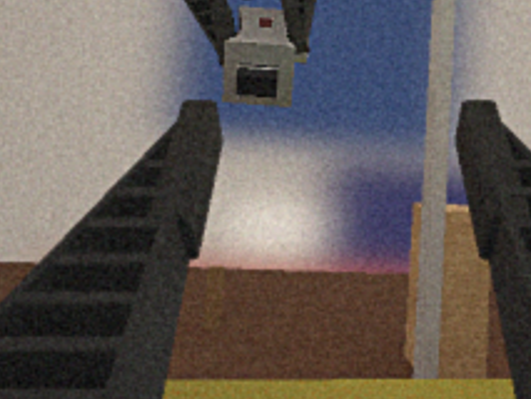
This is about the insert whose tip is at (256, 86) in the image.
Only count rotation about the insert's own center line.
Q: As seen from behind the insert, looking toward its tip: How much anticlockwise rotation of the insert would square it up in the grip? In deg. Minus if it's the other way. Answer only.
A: -20
